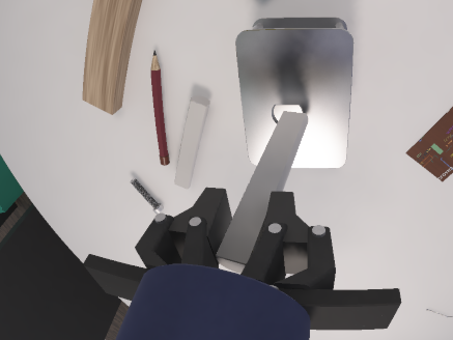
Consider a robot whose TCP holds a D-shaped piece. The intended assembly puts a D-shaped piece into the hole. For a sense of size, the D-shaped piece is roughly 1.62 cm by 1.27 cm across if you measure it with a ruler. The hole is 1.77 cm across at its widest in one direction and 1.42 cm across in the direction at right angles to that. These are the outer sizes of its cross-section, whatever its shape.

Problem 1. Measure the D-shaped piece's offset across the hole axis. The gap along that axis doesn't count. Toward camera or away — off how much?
1.2 mm toward the camera.

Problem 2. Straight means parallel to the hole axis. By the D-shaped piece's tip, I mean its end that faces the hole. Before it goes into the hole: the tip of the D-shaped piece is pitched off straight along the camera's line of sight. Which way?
Toward the lens

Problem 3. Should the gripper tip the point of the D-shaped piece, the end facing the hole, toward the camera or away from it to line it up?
Away from it

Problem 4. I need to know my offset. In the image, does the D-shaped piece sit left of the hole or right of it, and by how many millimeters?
Right of it, 5.0 mm

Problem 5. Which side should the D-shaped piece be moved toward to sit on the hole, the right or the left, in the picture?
left

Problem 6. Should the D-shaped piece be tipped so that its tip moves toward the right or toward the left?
Its tip should move toward the left.

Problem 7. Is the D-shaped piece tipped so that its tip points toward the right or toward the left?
Its tip points toward the right.
